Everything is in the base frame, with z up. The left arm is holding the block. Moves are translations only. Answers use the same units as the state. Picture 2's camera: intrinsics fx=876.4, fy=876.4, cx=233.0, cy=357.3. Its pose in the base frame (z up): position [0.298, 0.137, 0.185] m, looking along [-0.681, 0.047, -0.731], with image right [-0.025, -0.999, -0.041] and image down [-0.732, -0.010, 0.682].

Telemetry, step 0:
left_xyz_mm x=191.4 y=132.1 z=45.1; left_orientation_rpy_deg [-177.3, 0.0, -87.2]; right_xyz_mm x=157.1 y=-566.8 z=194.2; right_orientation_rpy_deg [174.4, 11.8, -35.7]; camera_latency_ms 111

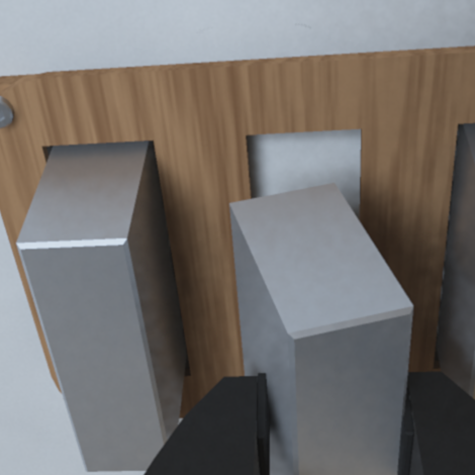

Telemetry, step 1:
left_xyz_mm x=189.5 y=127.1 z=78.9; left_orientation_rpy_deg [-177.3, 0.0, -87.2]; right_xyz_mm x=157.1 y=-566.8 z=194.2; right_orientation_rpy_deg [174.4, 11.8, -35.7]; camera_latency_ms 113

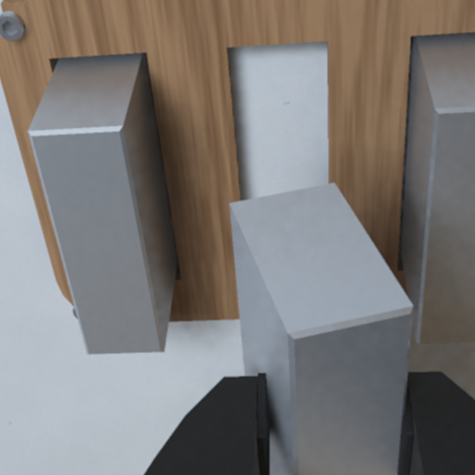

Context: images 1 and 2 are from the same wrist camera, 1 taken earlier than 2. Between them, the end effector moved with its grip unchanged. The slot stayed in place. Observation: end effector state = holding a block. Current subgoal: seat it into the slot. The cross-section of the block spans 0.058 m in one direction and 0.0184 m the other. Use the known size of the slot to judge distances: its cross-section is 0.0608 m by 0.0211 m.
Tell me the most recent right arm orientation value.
[174.4, 11.8, -35.7]
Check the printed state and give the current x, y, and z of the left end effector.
x=189.5 y=127.1 z=78.9
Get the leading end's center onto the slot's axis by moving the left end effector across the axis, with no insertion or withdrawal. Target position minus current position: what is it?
x=1.9 y=0.7 z=0.0
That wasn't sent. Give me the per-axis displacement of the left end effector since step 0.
x=-1.9 y=-5.0 z=33.8
